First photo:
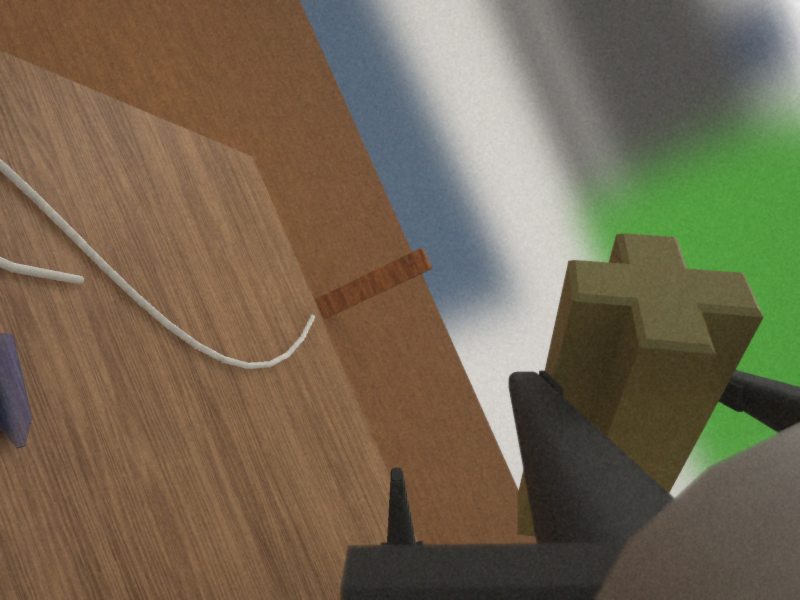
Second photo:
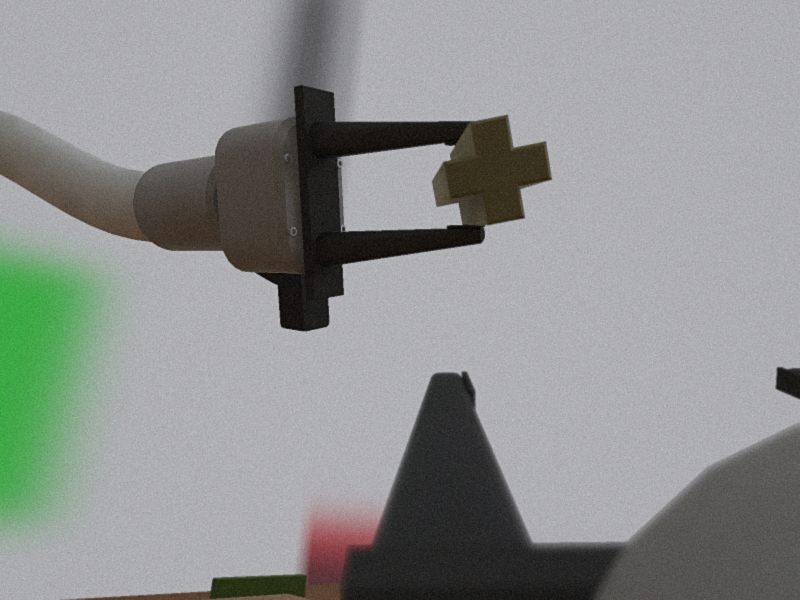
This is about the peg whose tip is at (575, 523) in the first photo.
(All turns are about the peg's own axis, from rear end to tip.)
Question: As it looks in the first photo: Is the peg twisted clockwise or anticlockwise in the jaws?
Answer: clockwise

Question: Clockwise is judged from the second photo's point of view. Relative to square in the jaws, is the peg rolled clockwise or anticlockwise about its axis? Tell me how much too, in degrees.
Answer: anticlockwise, 9°

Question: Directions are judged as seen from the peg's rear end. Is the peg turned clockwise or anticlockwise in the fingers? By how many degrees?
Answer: clockwise, 9°

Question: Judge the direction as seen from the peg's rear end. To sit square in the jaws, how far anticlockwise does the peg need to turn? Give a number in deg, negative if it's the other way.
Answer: 9

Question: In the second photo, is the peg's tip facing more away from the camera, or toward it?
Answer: toward
